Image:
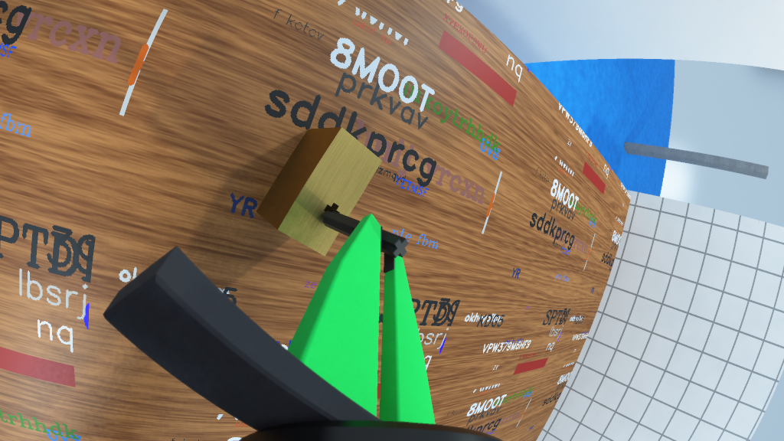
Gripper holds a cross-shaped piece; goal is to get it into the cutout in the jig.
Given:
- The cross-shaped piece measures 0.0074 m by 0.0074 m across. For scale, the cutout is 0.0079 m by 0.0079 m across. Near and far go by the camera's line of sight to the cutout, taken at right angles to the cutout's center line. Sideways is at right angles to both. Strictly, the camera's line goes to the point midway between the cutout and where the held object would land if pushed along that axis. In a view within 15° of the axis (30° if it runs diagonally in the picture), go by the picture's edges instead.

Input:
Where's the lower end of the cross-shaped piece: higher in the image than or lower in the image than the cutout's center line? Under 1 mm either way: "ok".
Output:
Lower

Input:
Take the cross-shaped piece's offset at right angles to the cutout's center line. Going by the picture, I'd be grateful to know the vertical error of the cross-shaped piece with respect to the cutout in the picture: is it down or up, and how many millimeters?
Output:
Down, 3 mm

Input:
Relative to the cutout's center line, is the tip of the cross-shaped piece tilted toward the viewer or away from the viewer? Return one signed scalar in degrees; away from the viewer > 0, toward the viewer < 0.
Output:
-6

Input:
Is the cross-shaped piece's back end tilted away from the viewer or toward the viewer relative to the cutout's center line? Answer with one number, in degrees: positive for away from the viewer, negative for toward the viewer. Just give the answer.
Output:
+6

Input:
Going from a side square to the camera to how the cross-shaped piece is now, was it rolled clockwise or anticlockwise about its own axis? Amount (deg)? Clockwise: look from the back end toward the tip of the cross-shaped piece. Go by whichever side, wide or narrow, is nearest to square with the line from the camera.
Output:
27° clockwise

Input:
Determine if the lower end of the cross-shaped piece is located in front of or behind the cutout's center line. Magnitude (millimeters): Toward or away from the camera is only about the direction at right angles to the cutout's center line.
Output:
0 mm

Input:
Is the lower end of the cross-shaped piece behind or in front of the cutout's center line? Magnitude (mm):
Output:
0 mm

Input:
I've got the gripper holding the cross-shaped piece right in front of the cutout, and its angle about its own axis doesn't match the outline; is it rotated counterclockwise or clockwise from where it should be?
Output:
It's rotated 18° clockwise from where it should be.

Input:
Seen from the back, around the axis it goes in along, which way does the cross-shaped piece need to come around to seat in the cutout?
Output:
Counterclockwise

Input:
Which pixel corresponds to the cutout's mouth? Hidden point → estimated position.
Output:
[331, 211]

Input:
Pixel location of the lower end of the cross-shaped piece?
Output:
[329, 218]

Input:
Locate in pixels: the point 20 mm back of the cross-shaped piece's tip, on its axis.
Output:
[353, 228]

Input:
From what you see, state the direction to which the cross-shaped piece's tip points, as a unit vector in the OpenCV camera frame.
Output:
[-0.66, -0.23, 0.72]

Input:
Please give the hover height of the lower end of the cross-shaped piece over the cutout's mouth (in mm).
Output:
1

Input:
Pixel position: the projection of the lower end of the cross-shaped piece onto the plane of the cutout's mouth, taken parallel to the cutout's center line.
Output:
[328, 218]

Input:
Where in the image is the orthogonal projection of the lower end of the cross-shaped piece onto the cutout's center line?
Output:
[332, 211]
